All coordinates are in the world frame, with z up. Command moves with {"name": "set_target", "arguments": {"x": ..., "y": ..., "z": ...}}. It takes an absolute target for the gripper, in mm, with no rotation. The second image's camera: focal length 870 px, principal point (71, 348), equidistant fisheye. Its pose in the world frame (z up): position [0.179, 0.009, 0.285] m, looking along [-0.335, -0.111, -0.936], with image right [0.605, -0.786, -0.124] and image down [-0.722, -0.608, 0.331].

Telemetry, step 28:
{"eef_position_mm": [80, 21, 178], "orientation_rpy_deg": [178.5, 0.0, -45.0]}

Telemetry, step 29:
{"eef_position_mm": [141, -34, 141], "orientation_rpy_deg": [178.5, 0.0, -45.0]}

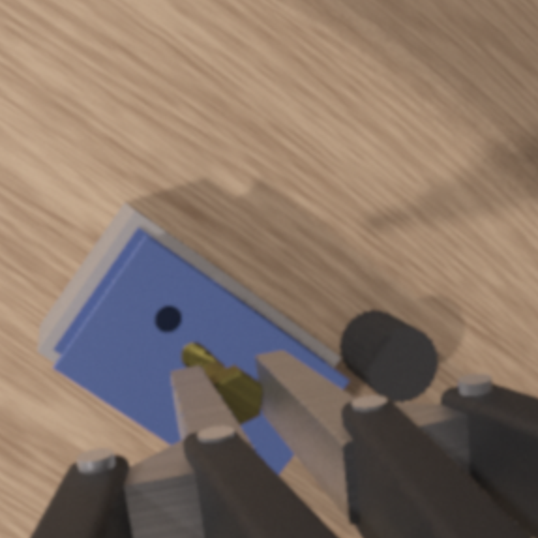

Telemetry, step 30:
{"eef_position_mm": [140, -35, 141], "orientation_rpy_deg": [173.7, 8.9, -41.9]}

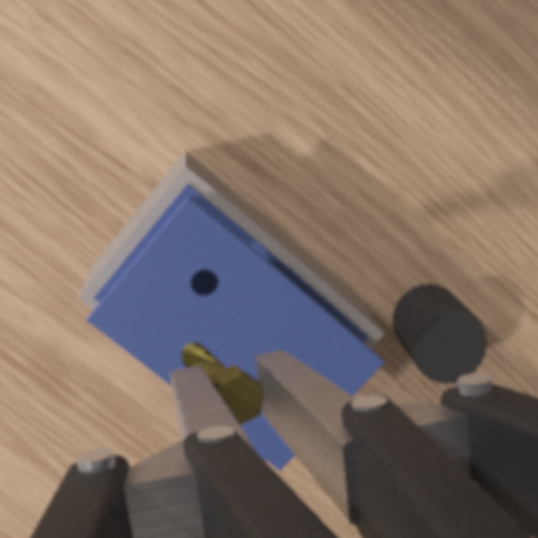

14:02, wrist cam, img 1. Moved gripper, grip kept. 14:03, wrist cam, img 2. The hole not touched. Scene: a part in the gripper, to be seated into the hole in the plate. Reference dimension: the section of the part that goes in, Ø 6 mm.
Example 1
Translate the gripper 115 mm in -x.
{"name": "set_target", "arguments": {"x": 25, "y": -35, "z": 141}}
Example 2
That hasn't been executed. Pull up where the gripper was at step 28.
[80, 21, 178]
